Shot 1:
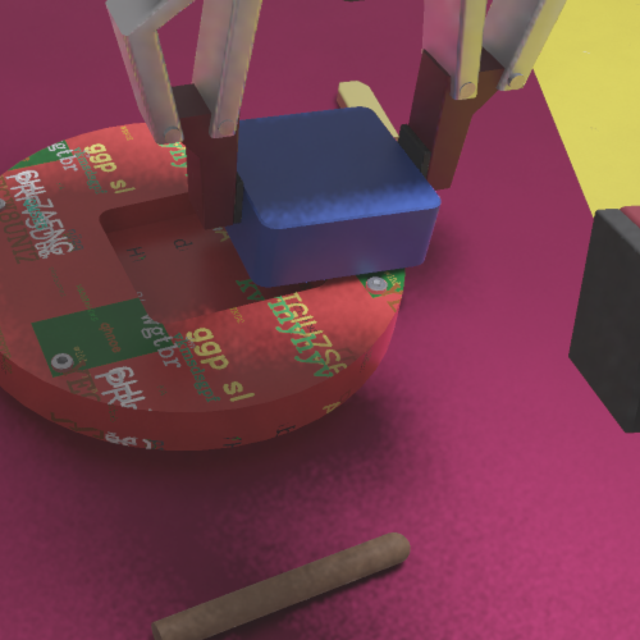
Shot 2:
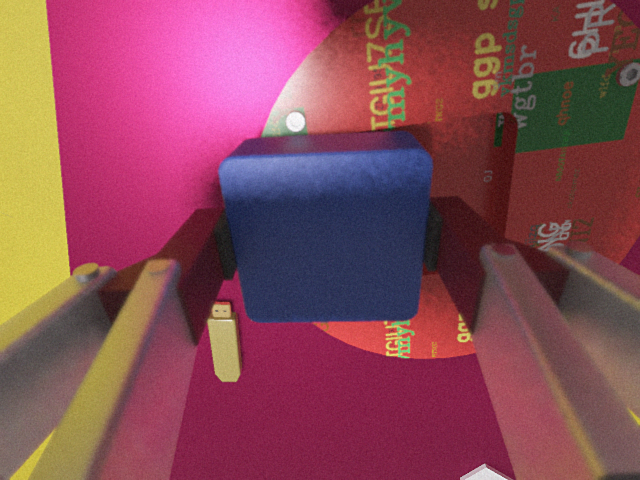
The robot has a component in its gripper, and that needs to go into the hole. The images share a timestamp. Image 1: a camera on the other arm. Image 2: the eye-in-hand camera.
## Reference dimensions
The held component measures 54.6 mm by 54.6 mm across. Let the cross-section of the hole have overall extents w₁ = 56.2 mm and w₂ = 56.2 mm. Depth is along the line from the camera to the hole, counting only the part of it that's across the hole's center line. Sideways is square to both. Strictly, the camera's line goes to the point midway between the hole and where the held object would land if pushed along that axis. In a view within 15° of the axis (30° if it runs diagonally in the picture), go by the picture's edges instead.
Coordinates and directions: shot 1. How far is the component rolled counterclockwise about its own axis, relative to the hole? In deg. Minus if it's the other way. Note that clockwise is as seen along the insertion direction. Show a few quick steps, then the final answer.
Across its leading end, its midline runs from (228, 233) to (389, 211)
Matched to the hole, that would run from (231, 237) to (386, 207)
So it's rolled about 5° clockwise
So: -5
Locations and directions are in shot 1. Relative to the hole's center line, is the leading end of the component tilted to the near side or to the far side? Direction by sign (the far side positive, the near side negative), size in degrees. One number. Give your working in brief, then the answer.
If it were straight, the component would be seen about 52° from end-on
It's seen about 53° from end-on
Its rear end leans 53 - 52 = 1° to the far side, so its leading end points to the near side
So: -1
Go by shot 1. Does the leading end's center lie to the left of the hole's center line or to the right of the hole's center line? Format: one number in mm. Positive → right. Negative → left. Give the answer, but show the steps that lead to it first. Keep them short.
Leading end at (310, 222), hole at (208, 246)
Gap along the axis ≈ 2.4 mm
Pushed straight in, it lands at (309, 228)
Its miss has a component of 98.0 px right
Scale that way ≈ 3.25 px/mm
Offset = 98.0 / 3.25 = 30.2 mm
So: +30.2
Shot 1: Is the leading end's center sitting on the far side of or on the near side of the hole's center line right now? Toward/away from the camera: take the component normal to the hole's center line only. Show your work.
Shot 1: leading end at (310, 222), hole at (208, 246)
Shot 2: leading end at (329, 216), hole at (425, 207)
Let g be the gap along the axis, d the offset away from shot 1's camera, and s the offset to the right in shot 1
s ≈ 30.2 mm
In shot 1 it looks 9.3 mm out along the axis: 0.77 g + 0.64 d - 0.04 s = 9.3
In shot 2 it looks -27.6 mm across the axis (right is positive): -0.84 d - 0.54 s = -27.6
Solving: g = 2.5 mm, d = 13.4 mm
So: far side
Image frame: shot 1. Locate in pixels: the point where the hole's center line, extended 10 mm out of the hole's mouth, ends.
(210, 221)
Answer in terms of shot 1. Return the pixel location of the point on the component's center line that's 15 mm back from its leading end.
(317, 182)
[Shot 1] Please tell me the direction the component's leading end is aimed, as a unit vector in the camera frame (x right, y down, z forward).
[-0.02, 0.72, 0.70]
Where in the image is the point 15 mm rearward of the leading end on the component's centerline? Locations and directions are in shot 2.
(328, 237)
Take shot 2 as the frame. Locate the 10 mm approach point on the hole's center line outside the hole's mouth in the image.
(433, 219)
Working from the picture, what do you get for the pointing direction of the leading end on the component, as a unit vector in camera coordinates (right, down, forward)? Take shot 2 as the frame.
[0.04, -0.47, 0.88]
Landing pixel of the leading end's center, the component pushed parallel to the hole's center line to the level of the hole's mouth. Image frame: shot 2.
(328, 213)
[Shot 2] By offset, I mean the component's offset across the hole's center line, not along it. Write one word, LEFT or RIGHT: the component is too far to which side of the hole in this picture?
LEFT
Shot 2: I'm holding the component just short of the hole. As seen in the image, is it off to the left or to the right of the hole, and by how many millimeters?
To the left, 31.4 mm
